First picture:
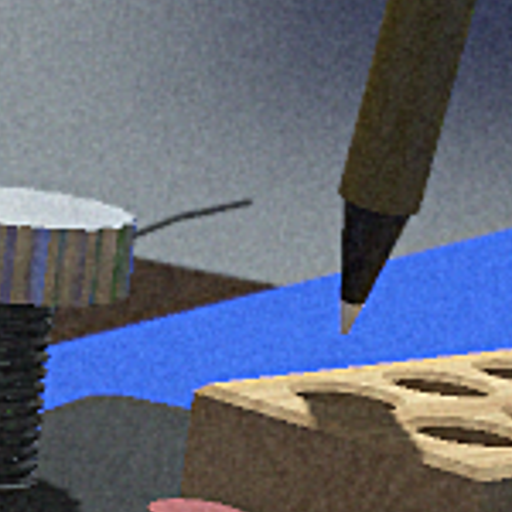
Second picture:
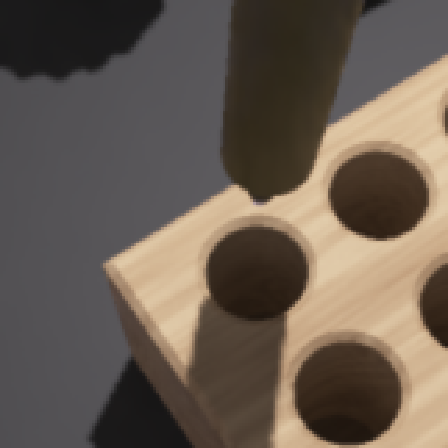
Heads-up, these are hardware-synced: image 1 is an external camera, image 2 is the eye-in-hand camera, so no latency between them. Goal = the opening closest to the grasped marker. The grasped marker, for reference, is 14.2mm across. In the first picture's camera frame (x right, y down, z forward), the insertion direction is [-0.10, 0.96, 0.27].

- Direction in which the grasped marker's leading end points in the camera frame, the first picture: [-0.20, 0.90, 0.39]
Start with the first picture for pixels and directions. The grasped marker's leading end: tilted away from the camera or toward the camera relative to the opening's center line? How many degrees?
Away, 7°
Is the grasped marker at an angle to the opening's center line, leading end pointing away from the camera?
Yes
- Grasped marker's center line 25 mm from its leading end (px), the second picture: [269, 149]
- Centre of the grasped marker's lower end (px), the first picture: [343, 333]
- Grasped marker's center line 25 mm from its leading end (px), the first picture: [380, 195]
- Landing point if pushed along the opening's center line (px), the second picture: [260, 225]
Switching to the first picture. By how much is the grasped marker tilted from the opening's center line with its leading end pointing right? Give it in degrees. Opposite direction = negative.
-7
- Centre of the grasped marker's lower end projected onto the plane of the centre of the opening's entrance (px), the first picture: [336, 384]
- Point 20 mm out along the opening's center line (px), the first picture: [363, 279]
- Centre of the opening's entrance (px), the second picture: [256, 269]
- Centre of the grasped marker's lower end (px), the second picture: [259, 202]
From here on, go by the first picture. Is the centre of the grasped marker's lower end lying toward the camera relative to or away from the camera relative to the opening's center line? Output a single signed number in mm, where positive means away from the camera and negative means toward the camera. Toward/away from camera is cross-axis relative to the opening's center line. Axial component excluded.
7.9
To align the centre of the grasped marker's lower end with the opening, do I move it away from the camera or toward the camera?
Toward
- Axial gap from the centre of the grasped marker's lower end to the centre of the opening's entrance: 8.9 mm
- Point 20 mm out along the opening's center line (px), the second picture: [254, 217]
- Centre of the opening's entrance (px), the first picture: [346, 394]
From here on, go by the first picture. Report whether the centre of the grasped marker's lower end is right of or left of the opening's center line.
Left
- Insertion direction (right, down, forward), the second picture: [-0.02, 0.48, 0.88]
